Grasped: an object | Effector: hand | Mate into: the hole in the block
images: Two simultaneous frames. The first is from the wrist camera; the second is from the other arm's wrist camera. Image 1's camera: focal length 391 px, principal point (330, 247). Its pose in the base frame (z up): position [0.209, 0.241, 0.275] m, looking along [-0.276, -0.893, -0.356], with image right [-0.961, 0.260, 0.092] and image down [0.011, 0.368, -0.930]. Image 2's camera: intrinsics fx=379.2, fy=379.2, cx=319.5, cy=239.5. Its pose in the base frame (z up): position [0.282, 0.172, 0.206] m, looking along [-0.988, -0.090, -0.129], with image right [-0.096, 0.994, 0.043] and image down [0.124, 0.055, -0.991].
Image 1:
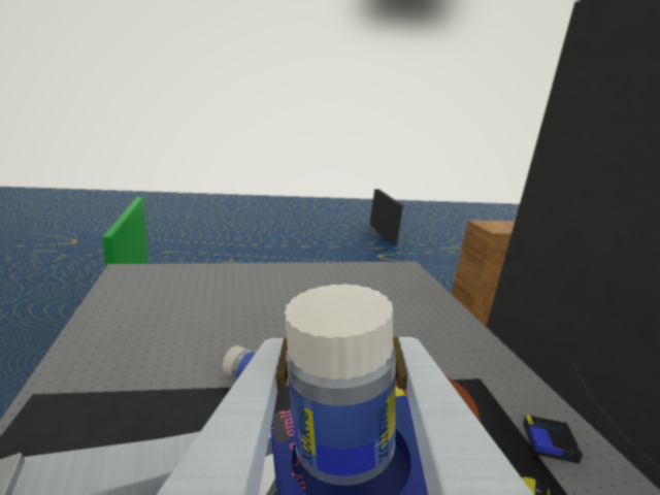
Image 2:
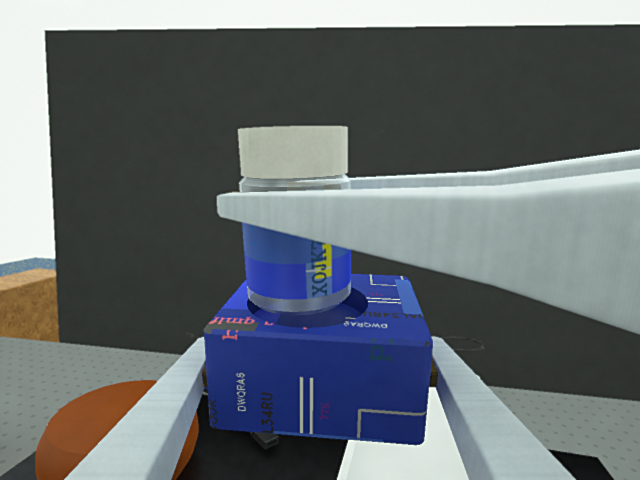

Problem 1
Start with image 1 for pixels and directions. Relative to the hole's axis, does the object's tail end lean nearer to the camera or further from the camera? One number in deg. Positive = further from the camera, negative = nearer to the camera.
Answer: 1
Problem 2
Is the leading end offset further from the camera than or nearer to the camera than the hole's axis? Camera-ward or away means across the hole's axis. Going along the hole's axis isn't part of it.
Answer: Further
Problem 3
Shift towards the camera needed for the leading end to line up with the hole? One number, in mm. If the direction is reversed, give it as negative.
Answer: 2
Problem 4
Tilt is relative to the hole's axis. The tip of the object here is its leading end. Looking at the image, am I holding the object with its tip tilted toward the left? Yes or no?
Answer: No
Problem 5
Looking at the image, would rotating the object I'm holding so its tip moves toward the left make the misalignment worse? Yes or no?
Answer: No
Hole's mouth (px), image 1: (350, 454)
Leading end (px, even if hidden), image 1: (345, 445)
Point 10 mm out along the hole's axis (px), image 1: (350, 430)
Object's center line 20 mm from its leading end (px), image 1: (342, 393)
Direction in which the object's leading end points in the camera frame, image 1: [0.05, 0.94, 0.34]
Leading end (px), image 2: (299, 295)
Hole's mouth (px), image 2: (307, 300)
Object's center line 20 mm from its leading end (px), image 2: (297, 231)
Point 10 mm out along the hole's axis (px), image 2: (308, 268)
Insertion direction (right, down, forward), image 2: [-0.01, 0.97, 0.24]
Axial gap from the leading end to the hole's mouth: 2 mm
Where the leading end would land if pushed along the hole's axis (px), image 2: (299, 301)
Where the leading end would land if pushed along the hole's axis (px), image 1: (345, 449)
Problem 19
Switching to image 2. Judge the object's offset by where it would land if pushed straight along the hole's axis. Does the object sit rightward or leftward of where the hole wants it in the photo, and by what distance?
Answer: Leftward, 2 mm
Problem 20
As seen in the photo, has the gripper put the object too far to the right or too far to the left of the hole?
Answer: It has put it too far to the left.
